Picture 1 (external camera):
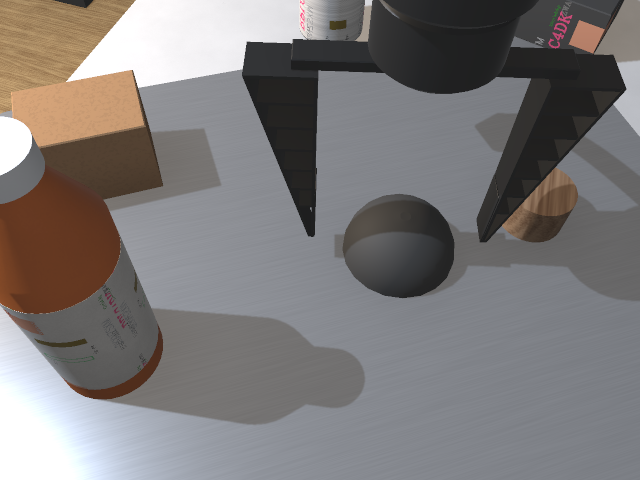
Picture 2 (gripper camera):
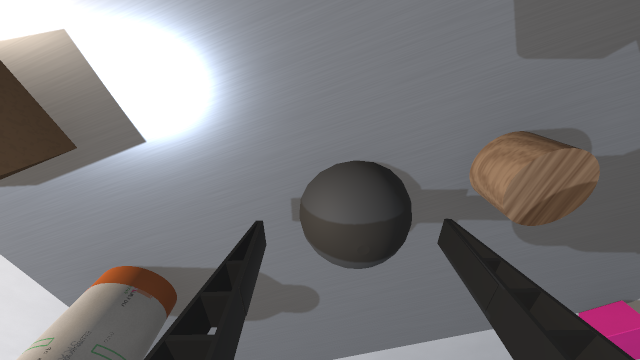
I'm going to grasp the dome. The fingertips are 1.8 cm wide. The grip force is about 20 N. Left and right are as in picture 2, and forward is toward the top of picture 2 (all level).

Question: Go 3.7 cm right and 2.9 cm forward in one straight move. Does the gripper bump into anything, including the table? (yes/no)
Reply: yes
